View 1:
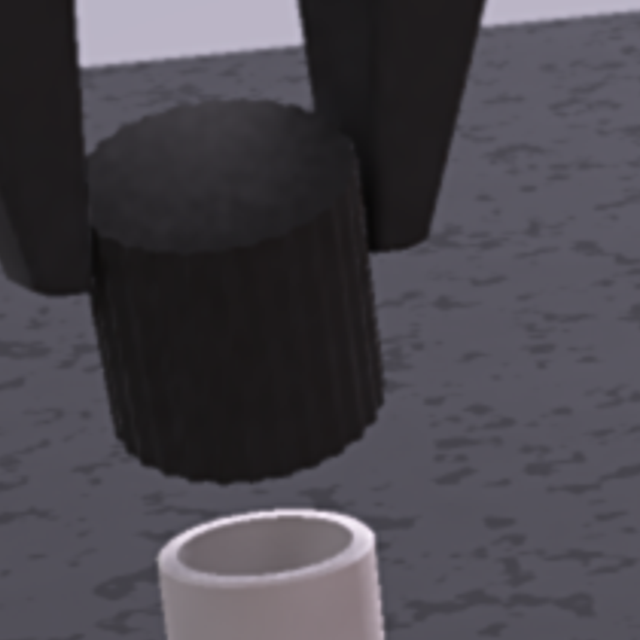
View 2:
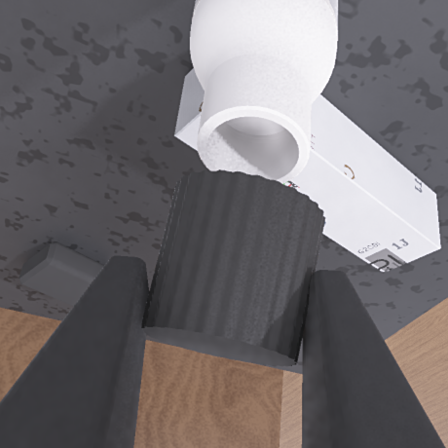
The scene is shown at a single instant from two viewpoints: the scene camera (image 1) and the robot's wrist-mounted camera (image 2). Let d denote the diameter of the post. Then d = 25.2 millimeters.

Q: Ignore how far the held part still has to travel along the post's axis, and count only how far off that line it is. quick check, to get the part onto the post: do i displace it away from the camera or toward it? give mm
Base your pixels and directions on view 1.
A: toward the camera, 2.0 mm

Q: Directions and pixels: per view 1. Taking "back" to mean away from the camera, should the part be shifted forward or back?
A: forward

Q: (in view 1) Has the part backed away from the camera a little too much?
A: Yes

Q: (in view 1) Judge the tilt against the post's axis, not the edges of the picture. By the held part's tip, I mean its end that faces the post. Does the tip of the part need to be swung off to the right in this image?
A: No.

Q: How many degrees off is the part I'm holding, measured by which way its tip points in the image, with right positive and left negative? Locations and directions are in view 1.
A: 2°

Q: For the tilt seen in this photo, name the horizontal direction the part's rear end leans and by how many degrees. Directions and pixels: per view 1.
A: Left, 2°

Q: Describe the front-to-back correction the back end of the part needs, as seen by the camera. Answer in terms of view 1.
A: Leaning away from the camera
